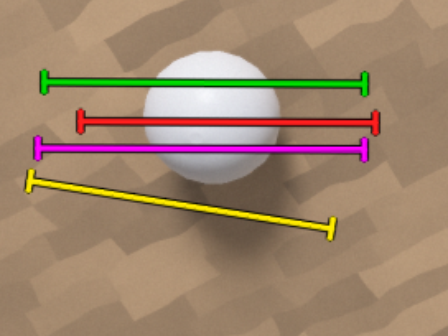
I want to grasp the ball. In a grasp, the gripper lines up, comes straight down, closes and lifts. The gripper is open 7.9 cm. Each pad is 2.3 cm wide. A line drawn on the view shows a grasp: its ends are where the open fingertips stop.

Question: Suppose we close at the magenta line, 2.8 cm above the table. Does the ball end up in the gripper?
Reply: No.
